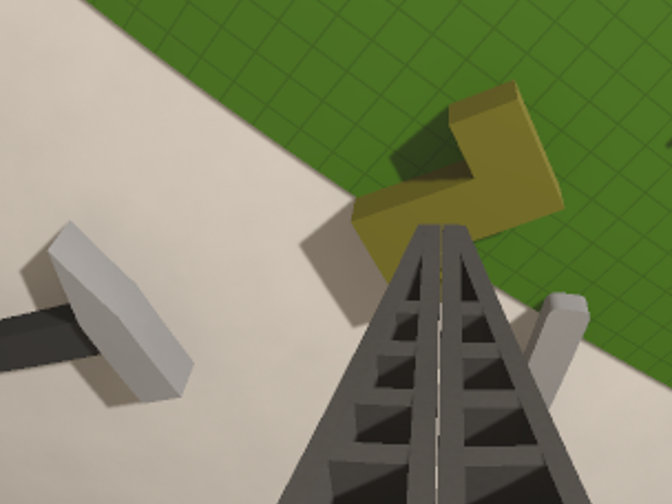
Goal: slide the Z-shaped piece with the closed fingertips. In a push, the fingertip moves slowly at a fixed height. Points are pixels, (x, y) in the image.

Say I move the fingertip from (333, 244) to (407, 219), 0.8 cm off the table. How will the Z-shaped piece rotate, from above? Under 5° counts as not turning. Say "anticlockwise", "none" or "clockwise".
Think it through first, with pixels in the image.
In the image, it goes mostly right.
The center of mass is at (457, 204).
The push's line passes through the center of mass.
Pushing right, through the center of mass, slides it with almost no turn.
Answer: none
